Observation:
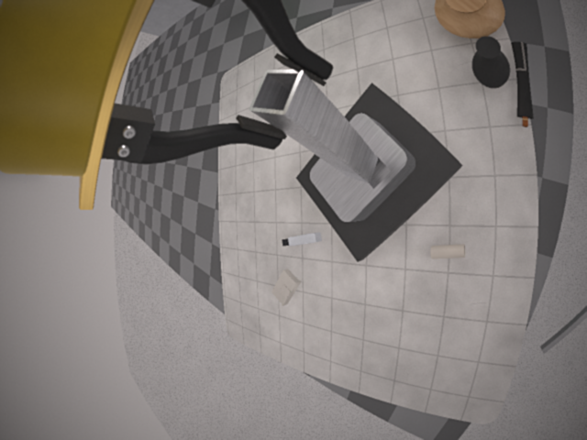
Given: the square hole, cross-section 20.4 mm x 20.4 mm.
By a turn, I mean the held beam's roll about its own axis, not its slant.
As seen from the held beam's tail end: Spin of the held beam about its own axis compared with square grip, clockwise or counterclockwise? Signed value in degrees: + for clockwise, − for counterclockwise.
-30
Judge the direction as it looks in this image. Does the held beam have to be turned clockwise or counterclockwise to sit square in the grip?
Clockwise
